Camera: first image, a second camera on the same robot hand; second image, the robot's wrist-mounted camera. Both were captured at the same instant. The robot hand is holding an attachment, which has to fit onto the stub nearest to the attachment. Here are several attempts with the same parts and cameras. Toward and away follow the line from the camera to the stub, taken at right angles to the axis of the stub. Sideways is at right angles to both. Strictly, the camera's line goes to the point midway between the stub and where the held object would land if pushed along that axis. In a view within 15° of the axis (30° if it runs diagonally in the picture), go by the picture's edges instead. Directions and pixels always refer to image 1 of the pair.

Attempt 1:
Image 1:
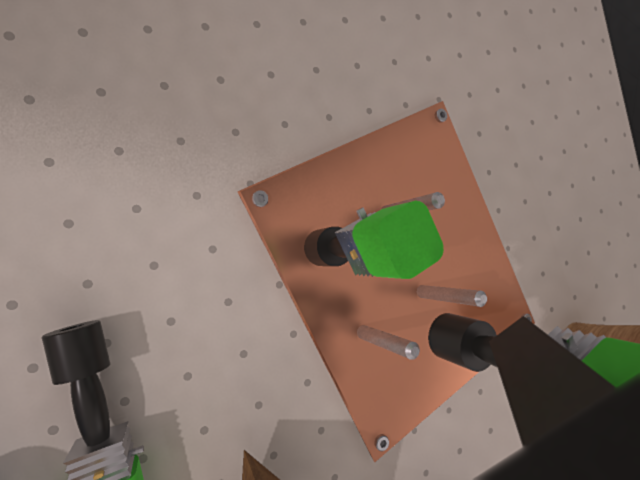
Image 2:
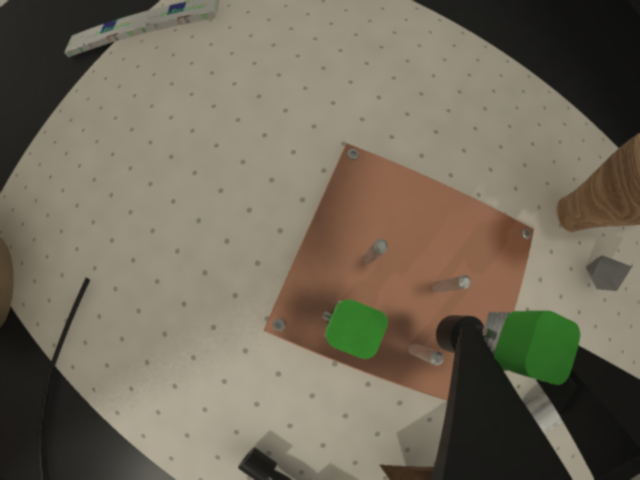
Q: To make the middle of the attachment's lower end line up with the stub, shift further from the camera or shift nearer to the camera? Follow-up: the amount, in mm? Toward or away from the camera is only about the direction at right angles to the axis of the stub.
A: nearer, 7.5 mm
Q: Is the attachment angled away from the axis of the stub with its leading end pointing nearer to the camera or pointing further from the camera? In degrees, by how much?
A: nearer, 2°
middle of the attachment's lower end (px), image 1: [445, 335]
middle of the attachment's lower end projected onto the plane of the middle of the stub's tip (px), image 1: [440, 334]

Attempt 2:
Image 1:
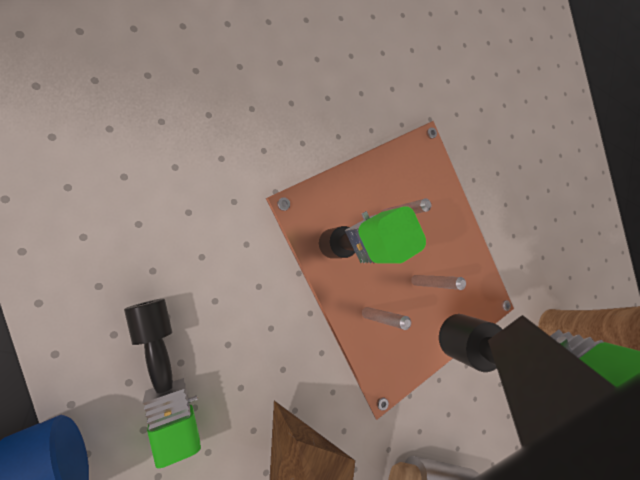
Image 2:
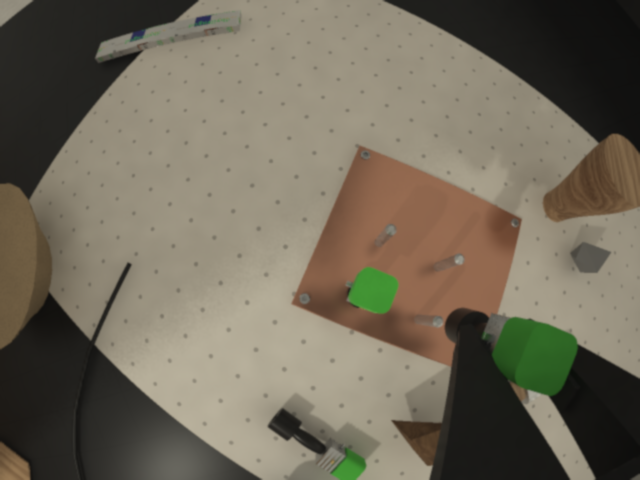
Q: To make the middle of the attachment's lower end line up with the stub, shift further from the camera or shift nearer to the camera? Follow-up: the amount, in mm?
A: further, 1.5 mm
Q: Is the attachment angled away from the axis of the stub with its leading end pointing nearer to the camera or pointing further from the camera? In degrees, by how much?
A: further, 5°
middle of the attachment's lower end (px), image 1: [457, 335]
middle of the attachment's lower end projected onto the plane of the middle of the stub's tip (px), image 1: [404, 321]

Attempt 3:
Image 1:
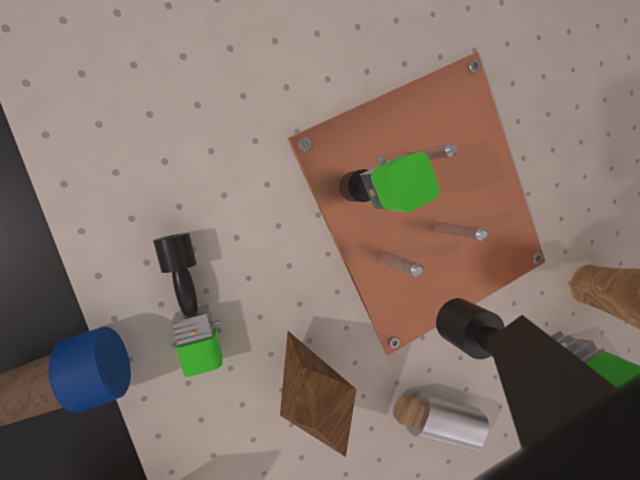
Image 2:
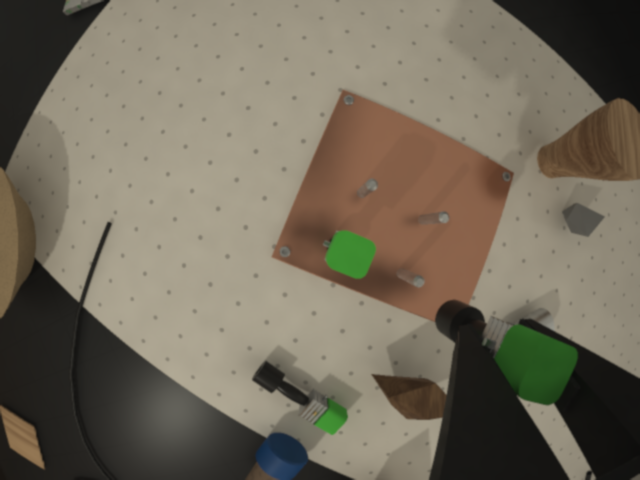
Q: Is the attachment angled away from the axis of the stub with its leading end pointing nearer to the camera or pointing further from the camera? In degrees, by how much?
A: nearer, 2°
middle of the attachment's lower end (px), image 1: [454, 319]
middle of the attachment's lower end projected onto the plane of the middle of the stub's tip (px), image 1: [409, 294]

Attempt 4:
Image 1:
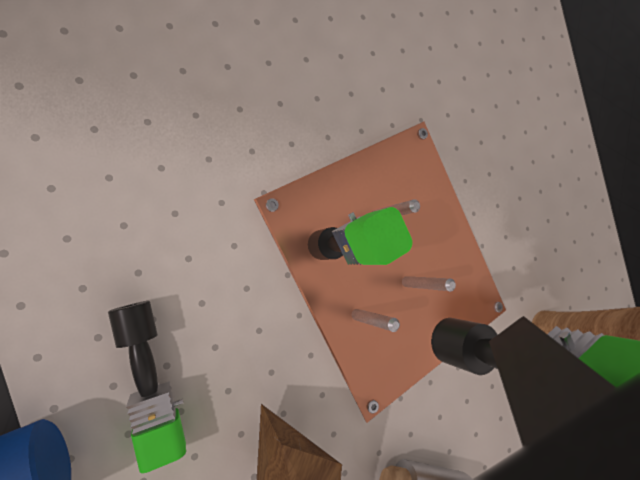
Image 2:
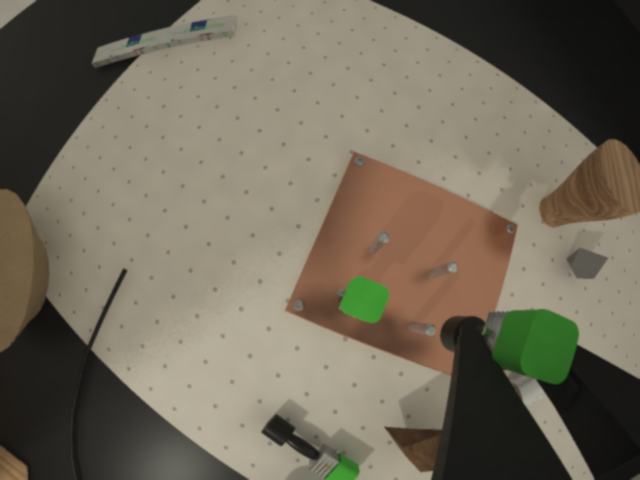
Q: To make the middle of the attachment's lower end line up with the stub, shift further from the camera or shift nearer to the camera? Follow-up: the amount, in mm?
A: 0.0 mm
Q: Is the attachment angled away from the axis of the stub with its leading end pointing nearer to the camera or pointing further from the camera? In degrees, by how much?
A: 0°
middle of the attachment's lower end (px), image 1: [448, 340]
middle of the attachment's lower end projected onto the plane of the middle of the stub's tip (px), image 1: [395, 325]

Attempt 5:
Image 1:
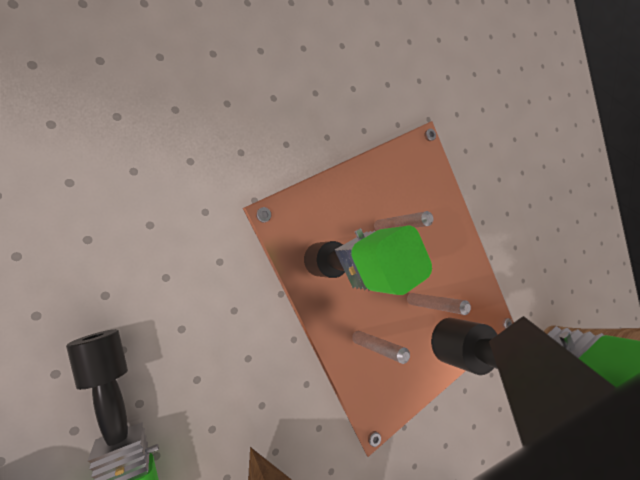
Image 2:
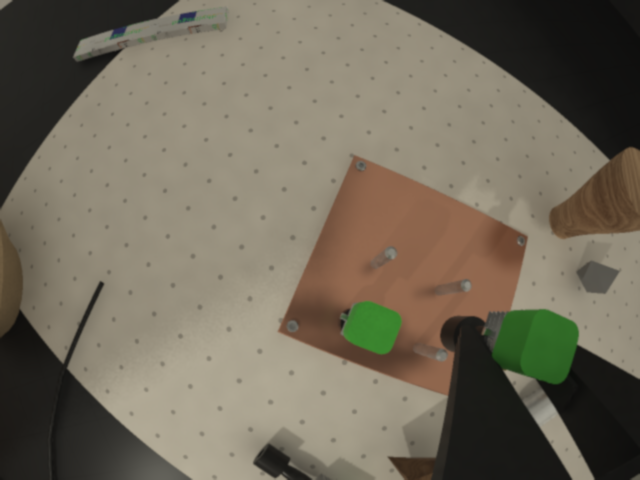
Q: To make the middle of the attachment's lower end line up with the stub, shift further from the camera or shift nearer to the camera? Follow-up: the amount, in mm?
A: nearer, 2.9 mm
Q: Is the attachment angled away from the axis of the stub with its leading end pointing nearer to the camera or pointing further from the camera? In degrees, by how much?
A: further, 2°
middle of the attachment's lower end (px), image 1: [448, 340]
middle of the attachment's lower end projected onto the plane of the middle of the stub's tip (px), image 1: [420, 332]
